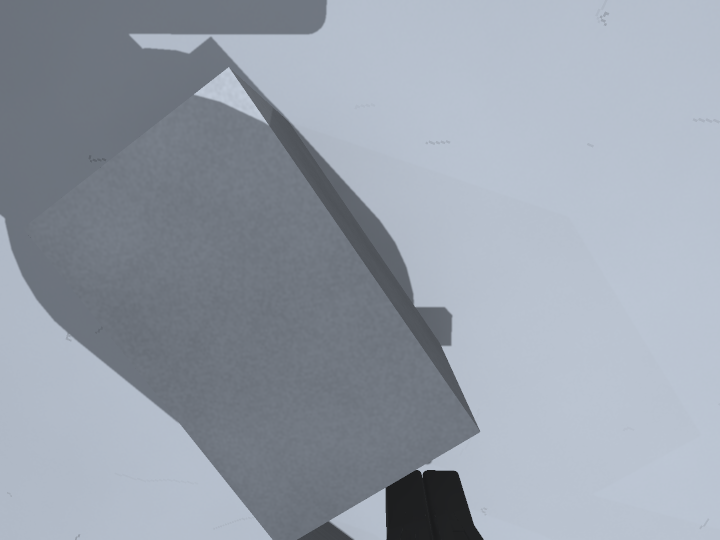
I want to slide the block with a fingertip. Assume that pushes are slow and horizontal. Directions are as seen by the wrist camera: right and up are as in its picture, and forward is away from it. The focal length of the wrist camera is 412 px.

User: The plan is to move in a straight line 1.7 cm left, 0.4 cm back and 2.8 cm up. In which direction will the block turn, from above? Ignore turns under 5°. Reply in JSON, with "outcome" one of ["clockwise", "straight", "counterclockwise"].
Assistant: {"outcome": "straight"}

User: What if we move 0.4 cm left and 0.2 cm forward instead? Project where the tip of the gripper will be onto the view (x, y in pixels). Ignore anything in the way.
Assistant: [406, 486]

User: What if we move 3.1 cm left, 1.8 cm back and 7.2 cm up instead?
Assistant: [292, 201]

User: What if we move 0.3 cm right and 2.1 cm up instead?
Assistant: [434, 411]
